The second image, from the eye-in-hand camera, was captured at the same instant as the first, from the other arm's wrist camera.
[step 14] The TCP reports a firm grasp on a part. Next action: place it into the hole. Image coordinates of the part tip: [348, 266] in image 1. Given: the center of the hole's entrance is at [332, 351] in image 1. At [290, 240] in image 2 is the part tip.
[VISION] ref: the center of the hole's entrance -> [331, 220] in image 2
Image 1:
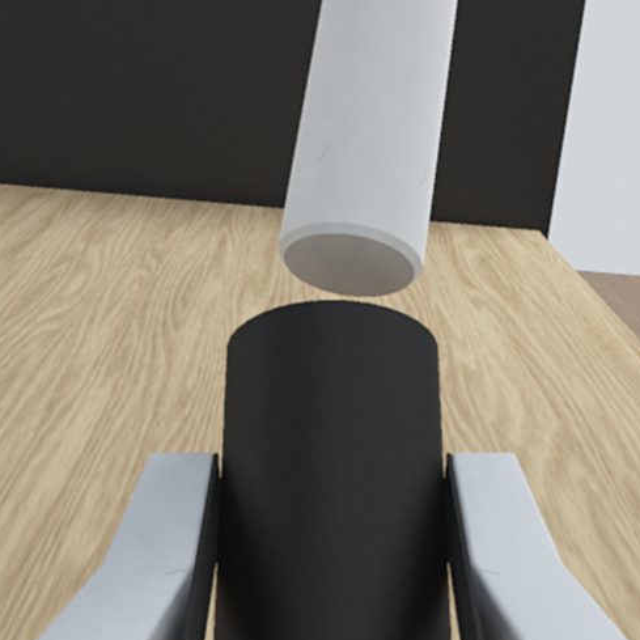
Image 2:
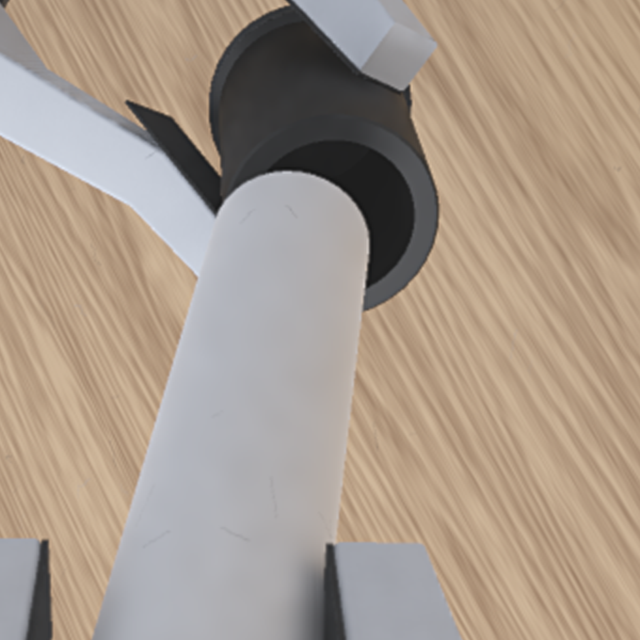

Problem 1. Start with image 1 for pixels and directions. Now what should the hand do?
Tilt the part's rear end 8.2 degrees left and 4.0 degrees farther from the camera, pivoting on its tip. Move the part 2.2 mm left and 5.3 mm farther from the camera. Then push it straight in.
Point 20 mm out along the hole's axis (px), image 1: [332, 222]
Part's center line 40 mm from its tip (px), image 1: [387, 19]
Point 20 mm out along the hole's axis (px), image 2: [343, 285]
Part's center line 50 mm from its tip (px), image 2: [243, 476]
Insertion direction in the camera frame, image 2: [0.01, -0.51, 0.86]
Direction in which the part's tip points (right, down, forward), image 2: [0.14, -0.57, 0.81]
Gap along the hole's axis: 9.5 mm
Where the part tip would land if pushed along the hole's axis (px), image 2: [287, 211]
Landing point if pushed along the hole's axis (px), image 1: [349, 331]
